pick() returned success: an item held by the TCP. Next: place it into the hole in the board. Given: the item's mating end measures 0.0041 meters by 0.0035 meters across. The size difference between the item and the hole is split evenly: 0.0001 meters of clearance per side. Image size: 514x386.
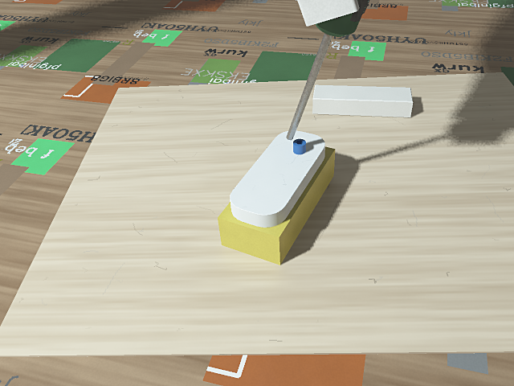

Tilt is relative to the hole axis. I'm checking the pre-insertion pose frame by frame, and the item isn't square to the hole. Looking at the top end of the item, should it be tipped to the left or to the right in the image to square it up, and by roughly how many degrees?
To the left, about 17°
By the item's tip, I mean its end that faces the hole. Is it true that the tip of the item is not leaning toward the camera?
Yes
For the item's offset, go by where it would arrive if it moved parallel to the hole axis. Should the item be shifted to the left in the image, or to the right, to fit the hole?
It should be shifted to the right.
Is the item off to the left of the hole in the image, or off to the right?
It's off to the left.
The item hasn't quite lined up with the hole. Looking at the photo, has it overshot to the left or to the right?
It has overshot to the left.
